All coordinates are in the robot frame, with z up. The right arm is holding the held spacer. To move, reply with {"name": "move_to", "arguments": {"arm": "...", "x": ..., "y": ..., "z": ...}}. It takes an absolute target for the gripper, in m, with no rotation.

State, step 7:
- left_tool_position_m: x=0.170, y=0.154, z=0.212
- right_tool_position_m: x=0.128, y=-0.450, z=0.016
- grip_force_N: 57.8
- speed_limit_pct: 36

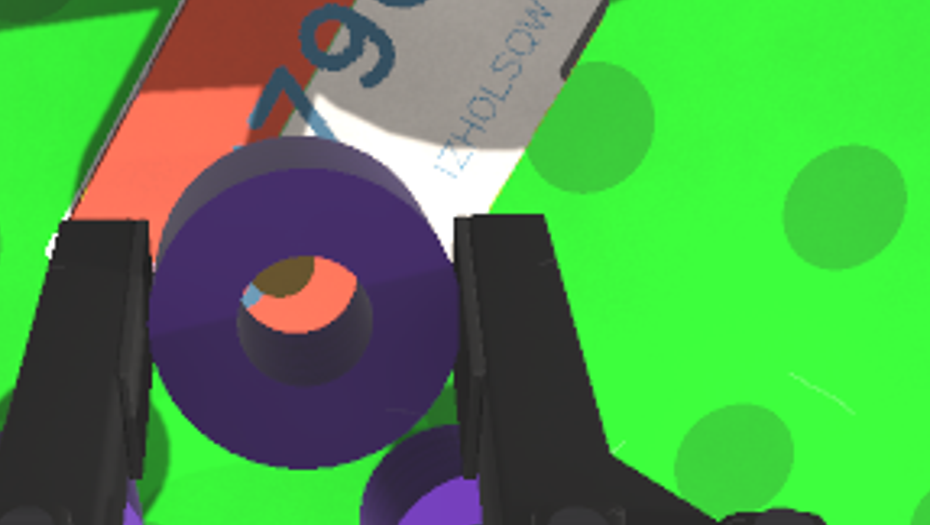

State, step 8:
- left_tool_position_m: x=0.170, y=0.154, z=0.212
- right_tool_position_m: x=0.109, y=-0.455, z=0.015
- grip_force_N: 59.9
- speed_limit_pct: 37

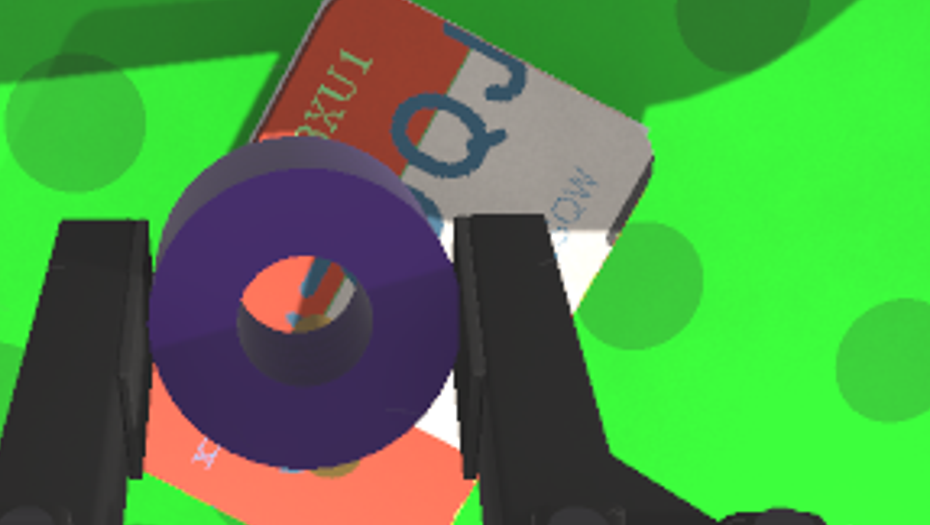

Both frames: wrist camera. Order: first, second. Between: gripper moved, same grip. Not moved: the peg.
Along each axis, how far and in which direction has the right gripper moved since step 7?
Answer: x=-0.019, y=-0.005, z=-0.001
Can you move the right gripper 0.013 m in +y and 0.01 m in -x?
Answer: {"name": "move_to", "arguments": {"arm": "right", "x": 0.099, "y": -0.442, "z": 0.015}}
